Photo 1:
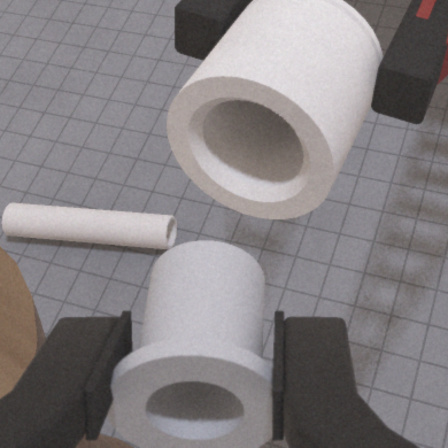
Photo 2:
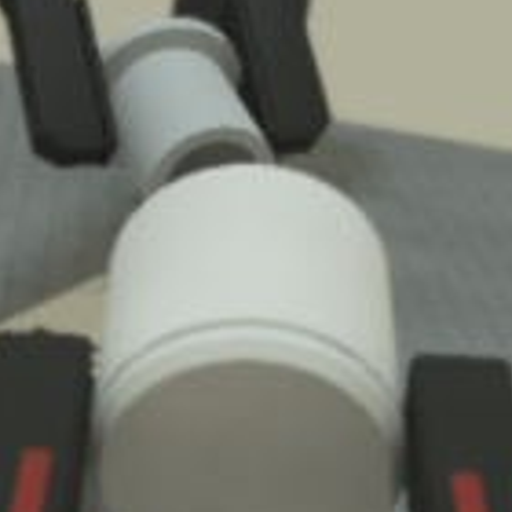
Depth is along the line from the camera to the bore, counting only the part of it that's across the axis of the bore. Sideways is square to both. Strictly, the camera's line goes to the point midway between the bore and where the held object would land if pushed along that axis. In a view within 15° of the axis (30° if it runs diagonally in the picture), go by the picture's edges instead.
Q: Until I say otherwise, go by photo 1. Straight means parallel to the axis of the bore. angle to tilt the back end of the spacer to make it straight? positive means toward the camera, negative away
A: -10.2°
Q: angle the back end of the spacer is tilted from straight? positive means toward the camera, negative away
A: +10.2°
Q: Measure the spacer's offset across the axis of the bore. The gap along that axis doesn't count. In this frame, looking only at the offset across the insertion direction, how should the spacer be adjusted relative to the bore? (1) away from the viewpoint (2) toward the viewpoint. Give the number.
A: 2
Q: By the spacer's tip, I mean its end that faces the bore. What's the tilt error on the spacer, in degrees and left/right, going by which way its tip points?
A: 18.0° left
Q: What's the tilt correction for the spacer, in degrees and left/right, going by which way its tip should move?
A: 18.0° right
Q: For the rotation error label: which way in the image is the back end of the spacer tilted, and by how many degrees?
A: Right, 18.0°
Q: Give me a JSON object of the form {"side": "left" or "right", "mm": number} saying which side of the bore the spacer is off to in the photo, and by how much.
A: {"side": "right", "mm": 4.1}
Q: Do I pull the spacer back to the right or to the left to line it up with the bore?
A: left
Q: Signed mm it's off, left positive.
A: -4.1 mm
